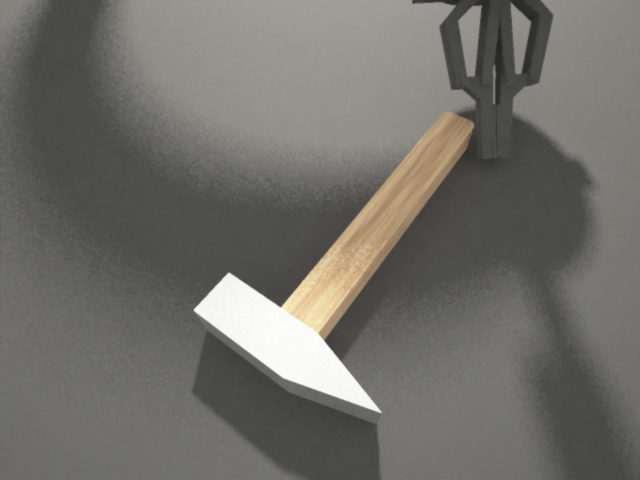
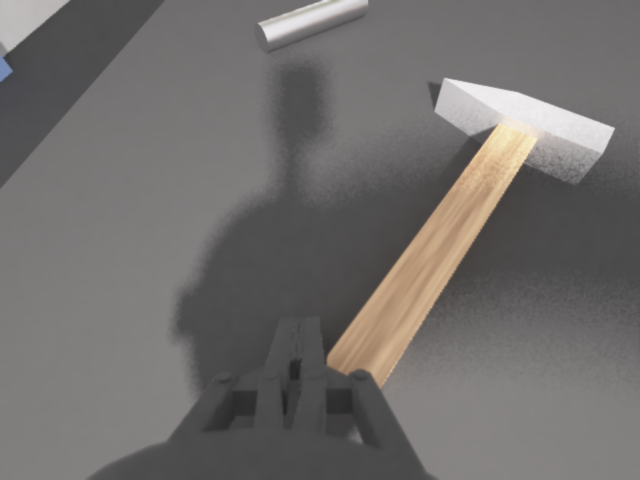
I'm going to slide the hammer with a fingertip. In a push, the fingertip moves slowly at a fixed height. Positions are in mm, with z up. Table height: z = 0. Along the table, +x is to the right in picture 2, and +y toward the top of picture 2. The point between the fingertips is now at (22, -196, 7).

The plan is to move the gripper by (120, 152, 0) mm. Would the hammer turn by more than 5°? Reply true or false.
true

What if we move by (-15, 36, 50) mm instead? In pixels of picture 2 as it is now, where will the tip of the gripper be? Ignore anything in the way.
(257, 194)

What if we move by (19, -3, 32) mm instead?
(345, 303)
